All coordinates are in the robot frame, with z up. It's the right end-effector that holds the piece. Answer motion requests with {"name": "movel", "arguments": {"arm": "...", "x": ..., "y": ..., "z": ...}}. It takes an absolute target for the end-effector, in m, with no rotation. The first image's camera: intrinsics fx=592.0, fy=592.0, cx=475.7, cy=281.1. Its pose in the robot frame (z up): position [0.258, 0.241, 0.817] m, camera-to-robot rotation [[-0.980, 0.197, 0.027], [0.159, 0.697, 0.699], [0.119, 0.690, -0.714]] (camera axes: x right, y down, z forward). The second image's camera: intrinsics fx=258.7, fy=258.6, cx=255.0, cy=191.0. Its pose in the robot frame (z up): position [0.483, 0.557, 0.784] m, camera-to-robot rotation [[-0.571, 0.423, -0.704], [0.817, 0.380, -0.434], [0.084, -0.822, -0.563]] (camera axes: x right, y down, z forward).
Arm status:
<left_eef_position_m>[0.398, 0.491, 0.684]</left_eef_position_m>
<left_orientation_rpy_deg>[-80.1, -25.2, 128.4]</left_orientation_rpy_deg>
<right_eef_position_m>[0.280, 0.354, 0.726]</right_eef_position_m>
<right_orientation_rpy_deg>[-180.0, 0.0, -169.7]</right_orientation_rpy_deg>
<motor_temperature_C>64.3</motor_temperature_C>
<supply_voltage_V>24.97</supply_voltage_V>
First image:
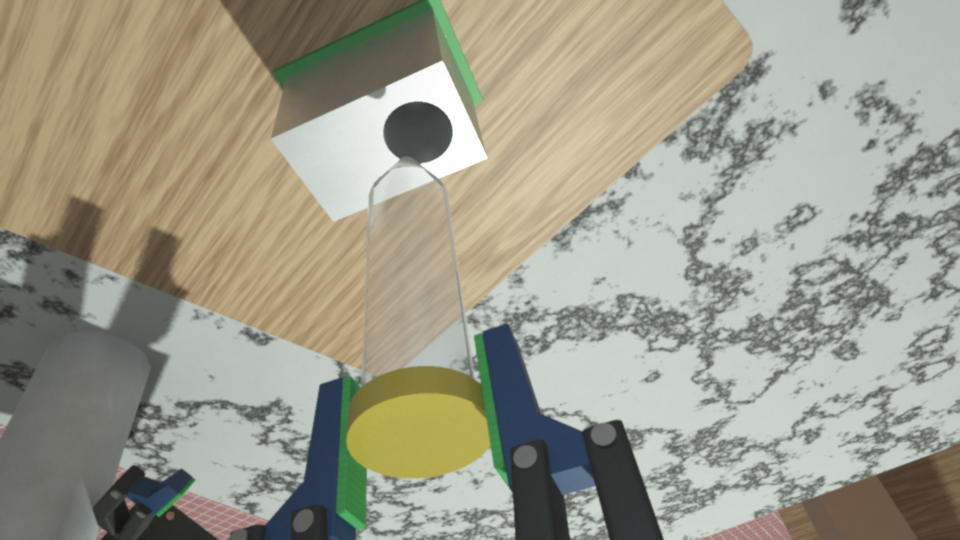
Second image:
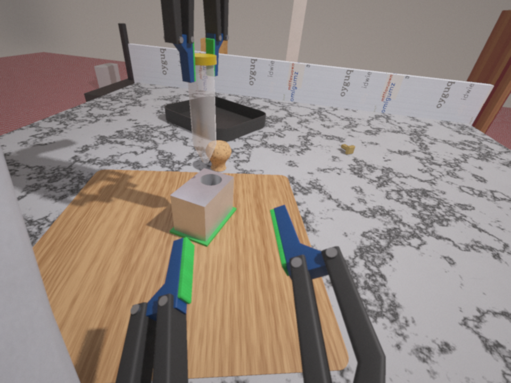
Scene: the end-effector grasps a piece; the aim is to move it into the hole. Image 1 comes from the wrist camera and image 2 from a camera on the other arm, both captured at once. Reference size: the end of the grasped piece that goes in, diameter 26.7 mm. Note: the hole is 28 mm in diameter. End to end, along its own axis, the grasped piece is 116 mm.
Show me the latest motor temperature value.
64.3 C
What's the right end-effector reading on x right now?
0.280
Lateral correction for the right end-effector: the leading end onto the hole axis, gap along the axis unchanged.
{"name": "movel", "arguments": {"arm": "right", "x": 0.275, "y": 0.357, "z": 0.726}}
